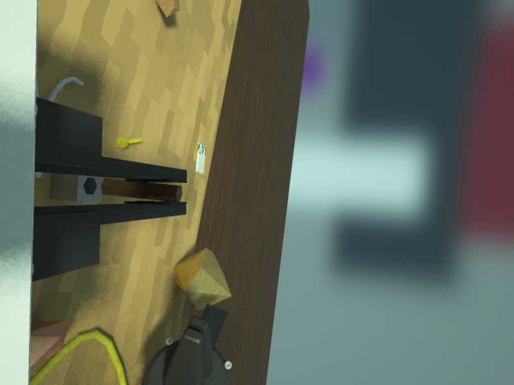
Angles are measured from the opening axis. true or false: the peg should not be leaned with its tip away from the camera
false
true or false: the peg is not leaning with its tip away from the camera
true
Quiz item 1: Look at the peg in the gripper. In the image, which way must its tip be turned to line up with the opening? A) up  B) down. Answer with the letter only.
B
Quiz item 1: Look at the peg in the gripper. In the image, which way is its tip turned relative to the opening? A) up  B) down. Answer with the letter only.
A
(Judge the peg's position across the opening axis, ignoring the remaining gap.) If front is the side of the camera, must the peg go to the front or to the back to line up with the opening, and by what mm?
To the back, 3.0 mm.
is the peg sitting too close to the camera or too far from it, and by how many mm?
too close to the camera, 3.0 mm
